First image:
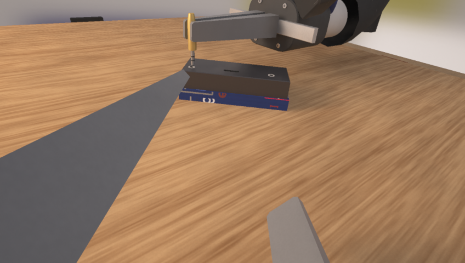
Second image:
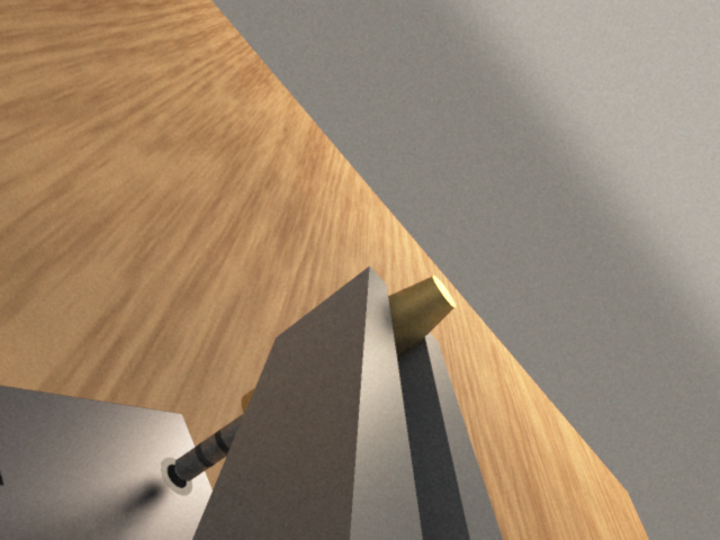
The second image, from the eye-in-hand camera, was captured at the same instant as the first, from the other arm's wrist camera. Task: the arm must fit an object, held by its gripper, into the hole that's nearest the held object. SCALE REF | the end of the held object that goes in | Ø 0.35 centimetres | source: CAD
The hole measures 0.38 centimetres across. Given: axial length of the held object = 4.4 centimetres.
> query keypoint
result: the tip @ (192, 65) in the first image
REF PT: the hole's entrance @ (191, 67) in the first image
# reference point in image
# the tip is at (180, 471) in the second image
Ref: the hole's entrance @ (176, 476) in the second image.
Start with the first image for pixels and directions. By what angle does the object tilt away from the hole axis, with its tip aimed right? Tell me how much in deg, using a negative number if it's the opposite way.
2
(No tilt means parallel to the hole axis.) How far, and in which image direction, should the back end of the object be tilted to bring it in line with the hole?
2° to the right
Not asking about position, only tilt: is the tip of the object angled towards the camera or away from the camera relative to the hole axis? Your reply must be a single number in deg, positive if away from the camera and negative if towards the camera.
-1
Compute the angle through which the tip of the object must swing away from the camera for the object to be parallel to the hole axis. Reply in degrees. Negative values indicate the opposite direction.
1
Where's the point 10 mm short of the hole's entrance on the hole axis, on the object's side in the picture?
(191, 56)
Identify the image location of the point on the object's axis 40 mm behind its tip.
(191, 18)
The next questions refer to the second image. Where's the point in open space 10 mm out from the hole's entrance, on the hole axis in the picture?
(229, 437)
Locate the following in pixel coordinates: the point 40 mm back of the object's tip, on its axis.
(417, 309)
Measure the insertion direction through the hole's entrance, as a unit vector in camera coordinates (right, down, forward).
[-0.77, 0.59, 0.25]
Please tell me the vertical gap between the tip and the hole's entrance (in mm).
2 mm
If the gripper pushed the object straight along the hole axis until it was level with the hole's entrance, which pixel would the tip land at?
(172, 478)
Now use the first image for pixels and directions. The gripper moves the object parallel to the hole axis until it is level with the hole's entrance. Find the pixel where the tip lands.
(192, 67)
